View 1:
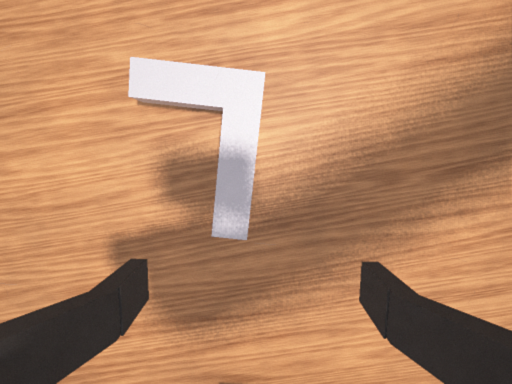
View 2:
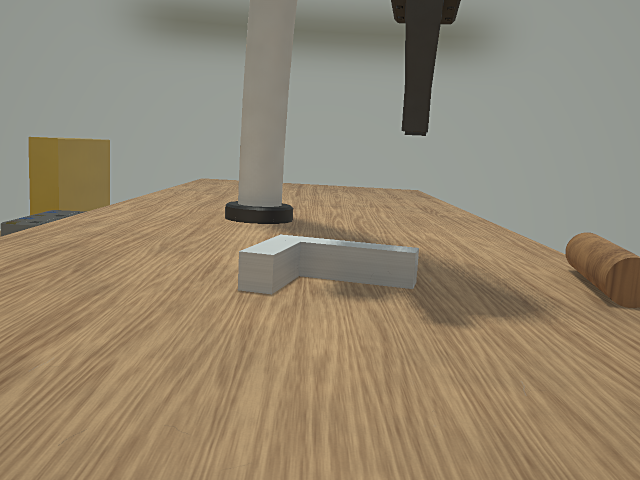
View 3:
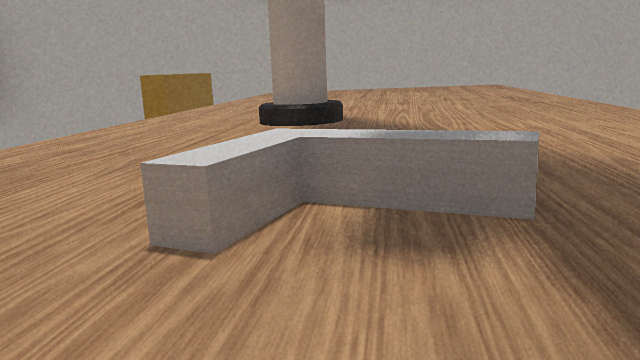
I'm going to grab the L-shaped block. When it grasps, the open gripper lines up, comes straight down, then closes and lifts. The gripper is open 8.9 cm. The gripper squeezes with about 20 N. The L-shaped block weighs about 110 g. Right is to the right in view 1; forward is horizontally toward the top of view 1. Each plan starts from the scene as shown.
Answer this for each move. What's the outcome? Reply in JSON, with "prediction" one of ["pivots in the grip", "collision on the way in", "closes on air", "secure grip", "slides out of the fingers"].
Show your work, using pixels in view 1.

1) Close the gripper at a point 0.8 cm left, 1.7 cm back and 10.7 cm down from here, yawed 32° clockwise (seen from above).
Open fingertips: (194, 211) and (292, 270)
Their height above the table: 0.8 cm
Way in: clear.
The fingers overlap it by 1.9 cm from their tips.
They meet a corner or a slope.
That's too steep for friction to hold.
Answer: {"prediction": "slides out of the fingers"}

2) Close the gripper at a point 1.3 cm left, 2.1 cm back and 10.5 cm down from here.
Open fingertips: (180, 246) and (296, 247)
Their height above the table: 0.9 cm
Way in: clear.
Between the pads: nothing. They close 0.3 cm to the side of it.
Answer: {"prediction": "closes on air"}
